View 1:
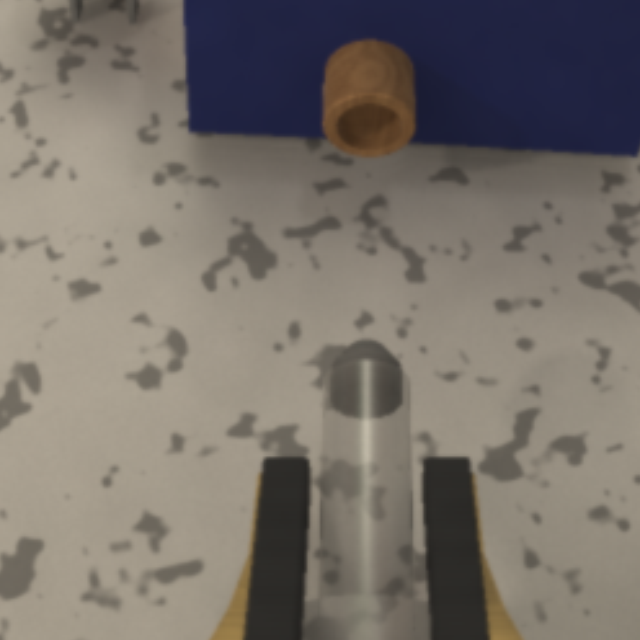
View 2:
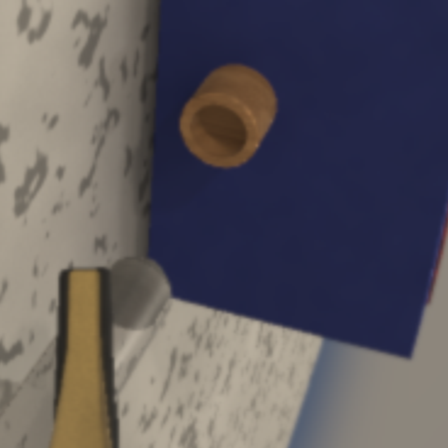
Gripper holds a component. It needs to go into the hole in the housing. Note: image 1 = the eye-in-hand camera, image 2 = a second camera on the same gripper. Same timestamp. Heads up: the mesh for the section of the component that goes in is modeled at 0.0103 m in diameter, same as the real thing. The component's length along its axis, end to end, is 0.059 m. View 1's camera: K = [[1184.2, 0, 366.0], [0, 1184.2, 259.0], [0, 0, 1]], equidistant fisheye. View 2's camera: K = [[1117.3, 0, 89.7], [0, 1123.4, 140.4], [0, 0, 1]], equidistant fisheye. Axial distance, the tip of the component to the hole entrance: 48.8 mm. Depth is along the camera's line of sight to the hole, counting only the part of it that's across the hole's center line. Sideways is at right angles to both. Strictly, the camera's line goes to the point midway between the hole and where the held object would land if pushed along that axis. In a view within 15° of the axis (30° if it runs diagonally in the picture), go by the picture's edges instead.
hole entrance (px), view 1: [369, 127]
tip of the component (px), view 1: [366, 349]
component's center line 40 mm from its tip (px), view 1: [366, 606]
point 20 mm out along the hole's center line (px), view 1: [369, 214]
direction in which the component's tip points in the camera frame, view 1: [0.00, -0.79, 0.62]
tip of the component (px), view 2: [147, 271]
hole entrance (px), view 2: [218, 131]
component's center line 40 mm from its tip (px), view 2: [40, 436]
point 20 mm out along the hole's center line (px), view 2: [185, 181]
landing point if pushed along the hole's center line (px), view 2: [236, 131]
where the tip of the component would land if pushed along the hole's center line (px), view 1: [366, 112]
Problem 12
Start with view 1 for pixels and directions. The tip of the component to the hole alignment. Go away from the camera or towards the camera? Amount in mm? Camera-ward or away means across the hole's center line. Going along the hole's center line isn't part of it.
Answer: away, 3.7 mm
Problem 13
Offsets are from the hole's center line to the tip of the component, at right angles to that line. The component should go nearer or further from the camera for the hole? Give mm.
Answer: Further, 3.7 mm.
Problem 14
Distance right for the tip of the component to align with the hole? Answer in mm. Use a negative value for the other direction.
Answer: 0.5
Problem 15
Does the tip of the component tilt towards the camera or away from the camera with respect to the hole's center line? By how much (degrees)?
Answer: 0°
